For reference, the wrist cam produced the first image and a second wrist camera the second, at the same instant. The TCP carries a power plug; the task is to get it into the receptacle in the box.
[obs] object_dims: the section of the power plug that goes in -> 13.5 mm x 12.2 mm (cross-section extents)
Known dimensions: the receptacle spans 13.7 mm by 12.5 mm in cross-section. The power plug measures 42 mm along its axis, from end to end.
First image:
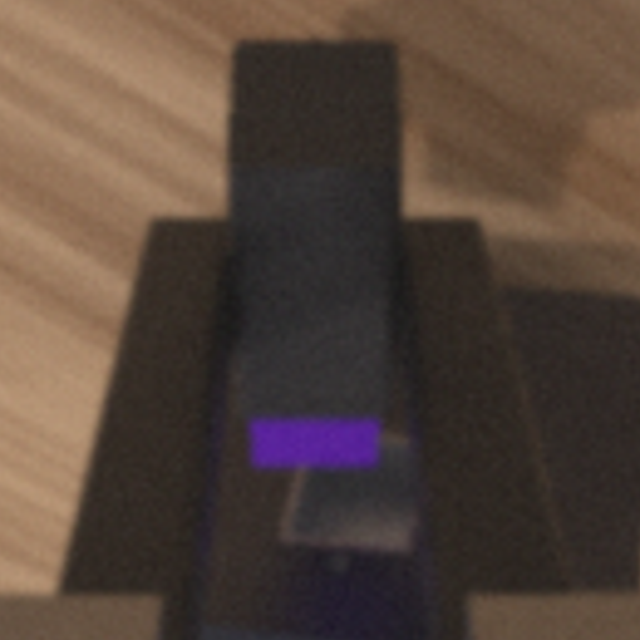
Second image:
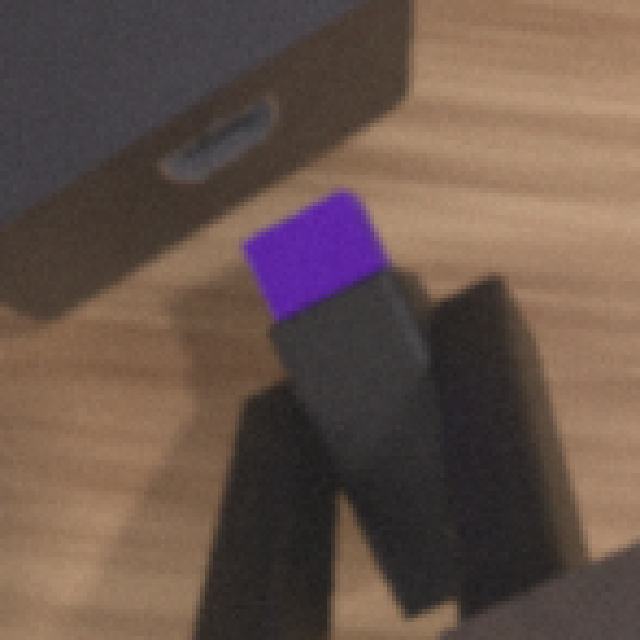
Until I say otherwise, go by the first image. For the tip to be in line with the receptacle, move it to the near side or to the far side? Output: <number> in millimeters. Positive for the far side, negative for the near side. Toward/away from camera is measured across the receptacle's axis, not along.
-1.2

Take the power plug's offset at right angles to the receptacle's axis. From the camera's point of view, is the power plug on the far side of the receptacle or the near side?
The far side

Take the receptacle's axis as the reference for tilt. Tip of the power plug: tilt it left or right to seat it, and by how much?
Right by 6.2°

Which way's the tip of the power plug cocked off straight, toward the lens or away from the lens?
Away

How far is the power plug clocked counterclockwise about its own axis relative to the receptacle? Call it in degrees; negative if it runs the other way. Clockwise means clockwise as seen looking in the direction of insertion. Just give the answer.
+12.0
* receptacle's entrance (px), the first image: (357, 489)
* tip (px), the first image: (315, 415)
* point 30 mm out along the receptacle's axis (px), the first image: (328, 296)
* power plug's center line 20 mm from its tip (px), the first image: (315, 281)
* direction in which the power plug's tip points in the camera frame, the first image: [0.00, 0.72, 0.69]
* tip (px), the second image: (306, 220)
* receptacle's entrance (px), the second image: (223, 144)
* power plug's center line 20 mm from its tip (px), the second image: (387, 389)
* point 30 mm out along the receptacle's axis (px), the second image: (369, 381)
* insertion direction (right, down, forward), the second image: [-0.53, -0.84, 0.09]
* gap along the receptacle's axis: 11.9 mm
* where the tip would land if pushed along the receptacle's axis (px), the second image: (249, 128)
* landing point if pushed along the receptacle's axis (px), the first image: (327, 485)
